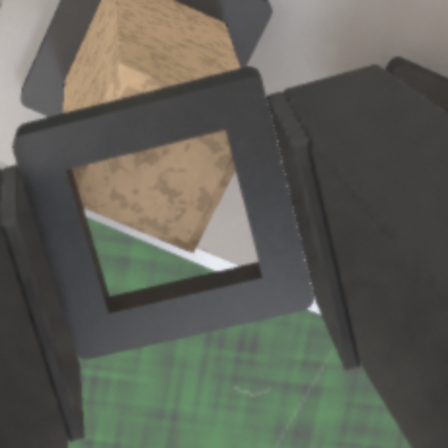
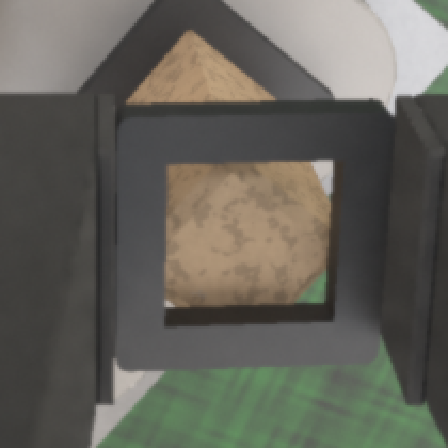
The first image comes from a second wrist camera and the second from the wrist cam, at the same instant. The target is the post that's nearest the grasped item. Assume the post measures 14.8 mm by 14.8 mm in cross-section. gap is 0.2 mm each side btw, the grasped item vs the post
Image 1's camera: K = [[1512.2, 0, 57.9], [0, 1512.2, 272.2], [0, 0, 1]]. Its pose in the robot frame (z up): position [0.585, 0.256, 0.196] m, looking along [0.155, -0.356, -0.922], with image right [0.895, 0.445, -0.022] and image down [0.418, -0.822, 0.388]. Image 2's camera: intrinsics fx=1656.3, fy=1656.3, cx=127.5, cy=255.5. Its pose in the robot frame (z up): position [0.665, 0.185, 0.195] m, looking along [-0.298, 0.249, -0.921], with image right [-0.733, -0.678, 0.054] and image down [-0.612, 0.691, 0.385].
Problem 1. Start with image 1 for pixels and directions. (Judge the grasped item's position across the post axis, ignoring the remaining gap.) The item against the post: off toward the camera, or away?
away
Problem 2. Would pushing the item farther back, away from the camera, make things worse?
Yes
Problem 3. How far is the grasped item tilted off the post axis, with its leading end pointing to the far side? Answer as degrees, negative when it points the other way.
-0.1
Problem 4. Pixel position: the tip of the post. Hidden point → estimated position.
(157, 165)
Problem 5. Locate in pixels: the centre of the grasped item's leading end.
(165, 208)
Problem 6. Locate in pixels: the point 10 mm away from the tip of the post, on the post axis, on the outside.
(162, 201)
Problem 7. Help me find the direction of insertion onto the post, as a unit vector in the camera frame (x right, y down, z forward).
[0.02, -0.39, 0.92]
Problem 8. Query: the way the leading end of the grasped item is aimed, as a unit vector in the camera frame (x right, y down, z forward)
[0.06, -0.39, 0.92]
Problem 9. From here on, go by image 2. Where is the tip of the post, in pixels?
(238, 261)
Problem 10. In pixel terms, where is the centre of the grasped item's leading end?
(245, 227)
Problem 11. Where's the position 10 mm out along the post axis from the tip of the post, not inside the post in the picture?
(251, 306)
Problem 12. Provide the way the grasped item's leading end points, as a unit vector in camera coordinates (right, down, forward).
[-0.09, -0.39, 0.92]
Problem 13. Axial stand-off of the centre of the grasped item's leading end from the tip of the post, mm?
2 mm
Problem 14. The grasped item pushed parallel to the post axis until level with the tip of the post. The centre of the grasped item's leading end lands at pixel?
(243, 221)
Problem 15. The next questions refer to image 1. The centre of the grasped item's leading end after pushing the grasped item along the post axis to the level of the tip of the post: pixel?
(164, 203)
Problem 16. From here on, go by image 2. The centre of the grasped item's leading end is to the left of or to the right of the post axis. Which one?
right
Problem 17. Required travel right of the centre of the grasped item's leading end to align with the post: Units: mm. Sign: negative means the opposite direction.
-2
